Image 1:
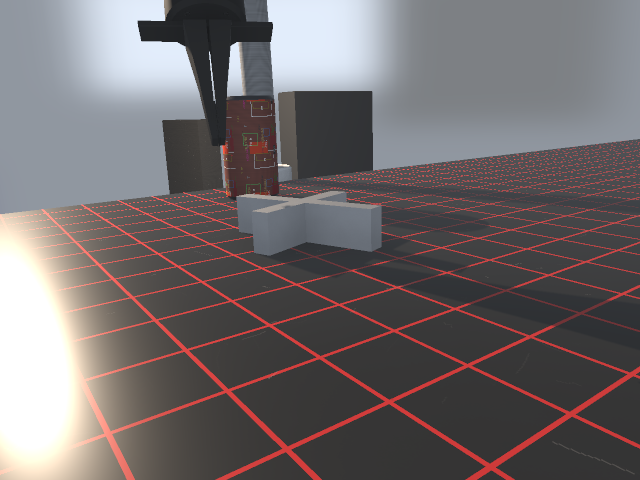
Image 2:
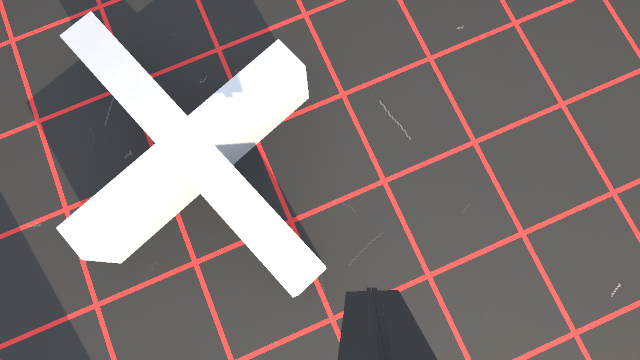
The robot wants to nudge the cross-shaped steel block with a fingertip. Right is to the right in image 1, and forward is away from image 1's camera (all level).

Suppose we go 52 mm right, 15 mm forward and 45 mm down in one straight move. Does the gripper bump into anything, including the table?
No.
